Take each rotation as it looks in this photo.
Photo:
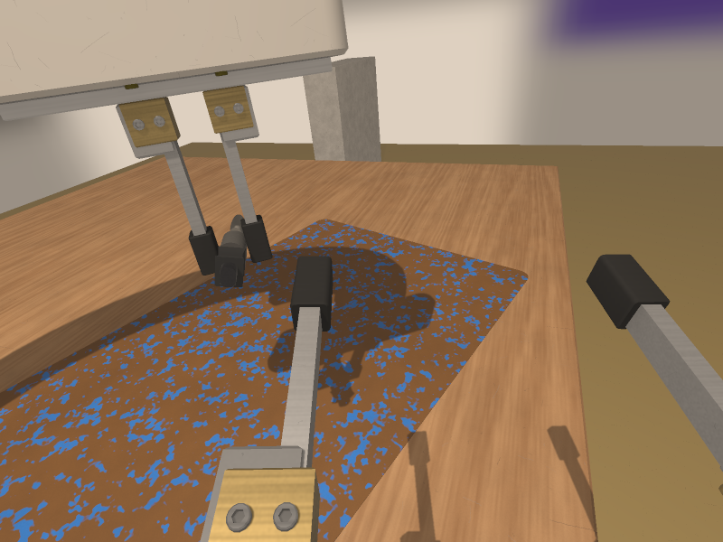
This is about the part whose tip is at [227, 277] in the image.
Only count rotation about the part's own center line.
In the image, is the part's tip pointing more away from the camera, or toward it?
Toward

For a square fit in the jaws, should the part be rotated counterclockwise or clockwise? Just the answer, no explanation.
Counterclockwise

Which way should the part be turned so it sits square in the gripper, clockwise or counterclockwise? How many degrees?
Counterclockwise, 17°
